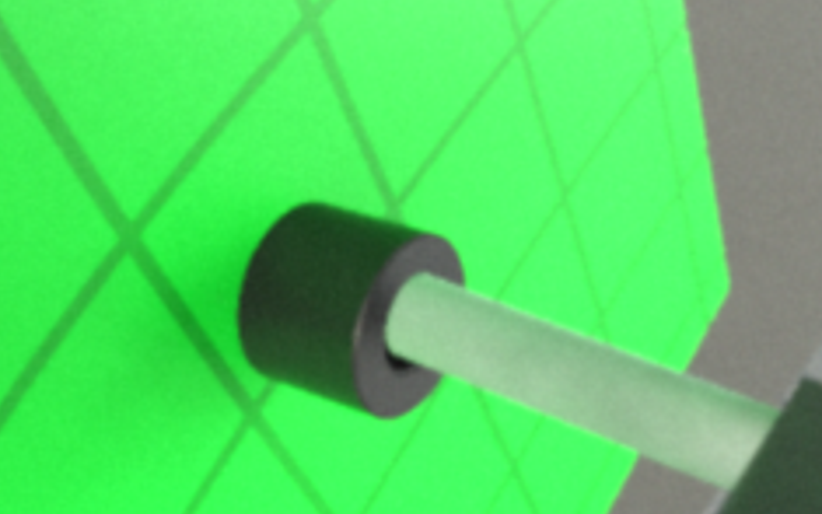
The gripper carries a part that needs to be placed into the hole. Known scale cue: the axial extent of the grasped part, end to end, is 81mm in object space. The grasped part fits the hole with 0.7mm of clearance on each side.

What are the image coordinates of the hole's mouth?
(414, 328)
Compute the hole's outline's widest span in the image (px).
91 px
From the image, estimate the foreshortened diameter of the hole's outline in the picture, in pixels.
47 px
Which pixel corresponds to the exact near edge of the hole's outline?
(391, 321)
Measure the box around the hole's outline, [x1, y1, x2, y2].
[387, 284, 440, 372]
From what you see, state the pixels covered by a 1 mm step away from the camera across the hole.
4.3
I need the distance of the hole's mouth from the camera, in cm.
16.0 cm
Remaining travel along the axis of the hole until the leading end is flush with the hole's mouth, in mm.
4 mm
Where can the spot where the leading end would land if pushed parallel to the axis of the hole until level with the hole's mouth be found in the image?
(385, 305)
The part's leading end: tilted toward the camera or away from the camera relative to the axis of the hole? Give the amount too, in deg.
toward, 3.9°
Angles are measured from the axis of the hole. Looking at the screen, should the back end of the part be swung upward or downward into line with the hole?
upward
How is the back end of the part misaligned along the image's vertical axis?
Tilted down
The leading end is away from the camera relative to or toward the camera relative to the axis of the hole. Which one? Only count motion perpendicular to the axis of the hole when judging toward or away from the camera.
toward
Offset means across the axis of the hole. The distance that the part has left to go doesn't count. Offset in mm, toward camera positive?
8 mm
